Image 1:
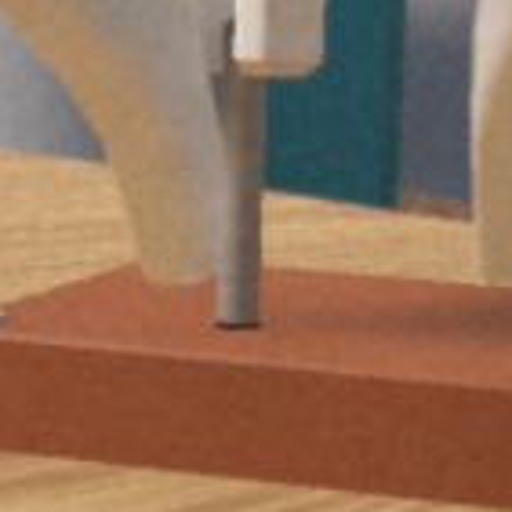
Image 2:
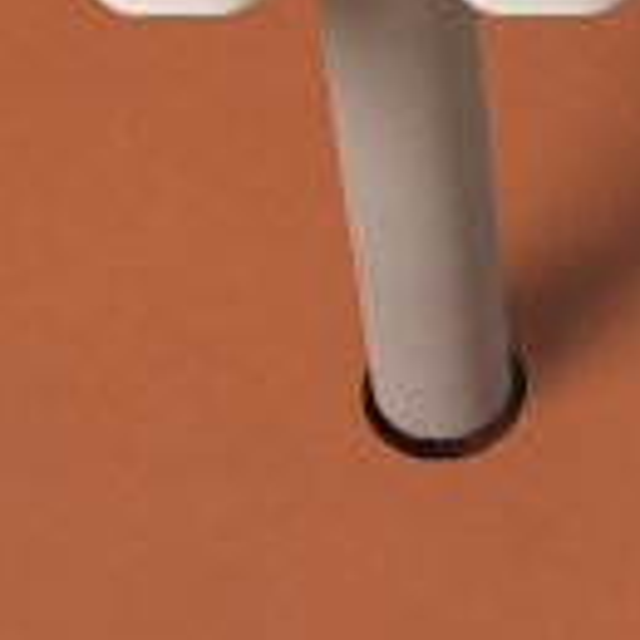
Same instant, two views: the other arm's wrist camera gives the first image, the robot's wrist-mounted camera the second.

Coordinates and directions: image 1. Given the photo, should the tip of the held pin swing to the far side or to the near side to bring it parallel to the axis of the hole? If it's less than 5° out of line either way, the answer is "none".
none
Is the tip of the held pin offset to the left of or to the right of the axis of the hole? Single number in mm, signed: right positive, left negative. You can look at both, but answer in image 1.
0.0
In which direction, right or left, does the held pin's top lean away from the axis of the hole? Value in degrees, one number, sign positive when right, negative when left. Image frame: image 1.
0
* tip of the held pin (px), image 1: (238, 324)
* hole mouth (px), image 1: (238, 325)
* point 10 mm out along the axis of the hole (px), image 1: (240, 252)
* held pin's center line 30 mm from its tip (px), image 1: (243, 101)
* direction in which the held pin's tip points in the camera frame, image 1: [-0.05, 0.98, 0.17]
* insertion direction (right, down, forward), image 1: [-0.06, 0.98, 0.16]
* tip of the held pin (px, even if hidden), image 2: (443, 389)
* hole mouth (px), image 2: (444, 389)
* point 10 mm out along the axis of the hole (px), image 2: (428, 251)
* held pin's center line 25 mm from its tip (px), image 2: (398, 14)
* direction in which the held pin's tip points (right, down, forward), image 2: [0.00, 0.61, 0.79]
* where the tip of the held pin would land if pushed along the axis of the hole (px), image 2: (443, 391)
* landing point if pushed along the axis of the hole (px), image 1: (238, 325)
